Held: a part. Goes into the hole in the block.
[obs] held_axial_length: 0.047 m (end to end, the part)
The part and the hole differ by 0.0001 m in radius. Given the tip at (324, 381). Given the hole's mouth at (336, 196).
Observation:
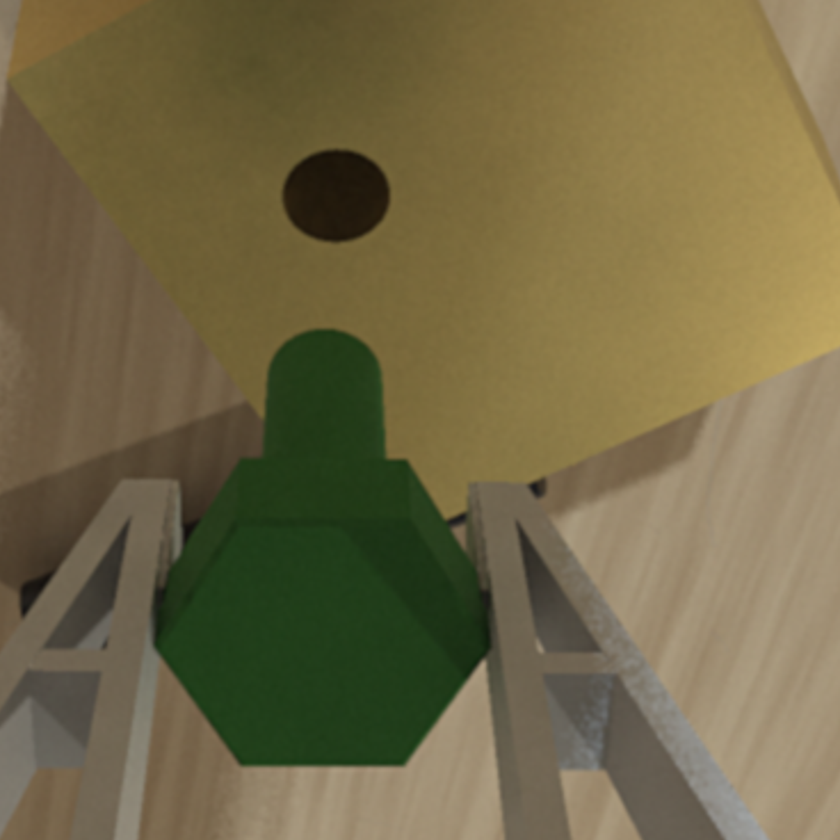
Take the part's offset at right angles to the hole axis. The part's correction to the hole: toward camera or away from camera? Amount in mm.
Toward camera, 3.4 mm.
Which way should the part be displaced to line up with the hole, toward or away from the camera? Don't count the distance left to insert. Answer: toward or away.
toward
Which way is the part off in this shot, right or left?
It's off to the left.
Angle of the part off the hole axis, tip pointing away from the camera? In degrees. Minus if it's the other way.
+11
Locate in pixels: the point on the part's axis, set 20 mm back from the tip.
(324, 480)
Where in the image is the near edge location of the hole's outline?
(334, 149)
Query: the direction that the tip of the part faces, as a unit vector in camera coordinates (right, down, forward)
[-0.01, -0.49, 0.87]
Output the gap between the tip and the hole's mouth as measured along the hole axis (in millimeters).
27.7
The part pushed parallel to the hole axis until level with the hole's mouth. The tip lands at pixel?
(319, 224)
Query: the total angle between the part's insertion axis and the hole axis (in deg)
11
